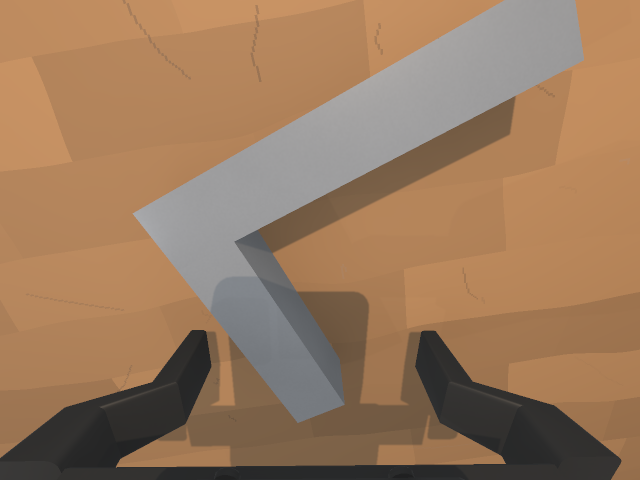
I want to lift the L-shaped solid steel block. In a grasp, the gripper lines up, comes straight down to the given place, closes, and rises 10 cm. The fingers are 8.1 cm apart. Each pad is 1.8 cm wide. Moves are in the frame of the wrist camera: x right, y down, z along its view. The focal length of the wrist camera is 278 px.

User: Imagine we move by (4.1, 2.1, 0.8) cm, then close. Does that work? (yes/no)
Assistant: no

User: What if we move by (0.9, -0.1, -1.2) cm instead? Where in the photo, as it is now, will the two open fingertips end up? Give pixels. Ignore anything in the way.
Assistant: (221, 362) and (457, 362)
